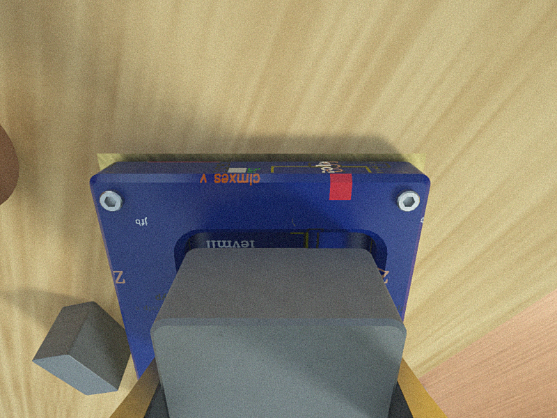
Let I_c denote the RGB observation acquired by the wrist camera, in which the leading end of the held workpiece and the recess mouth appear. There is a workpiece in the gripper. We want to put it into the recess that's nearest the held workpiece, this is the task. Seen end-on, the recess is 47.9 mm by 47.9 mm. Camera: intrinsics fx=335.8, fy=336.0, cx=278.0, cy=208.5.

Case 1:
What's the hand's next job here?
It's lined up and straight, so guide it straight in.
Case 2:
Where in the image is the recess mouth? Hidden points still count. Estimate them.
(280, 315)
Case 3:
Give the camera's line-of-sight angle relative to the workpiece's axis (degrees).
43
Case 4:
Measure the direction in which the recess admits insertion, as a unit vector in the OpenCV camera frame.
[0.00, -0.41, 0.91]
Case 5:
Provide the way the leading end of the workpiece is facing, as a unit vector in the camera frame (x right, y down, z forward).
[0.00, -0.41, 0.91]
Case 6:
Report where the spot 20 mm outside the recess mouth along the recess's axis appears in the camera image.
(280, 381)
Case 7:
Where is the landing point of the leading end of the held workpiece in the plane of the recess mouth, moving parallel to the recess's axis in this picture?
(278, 314)
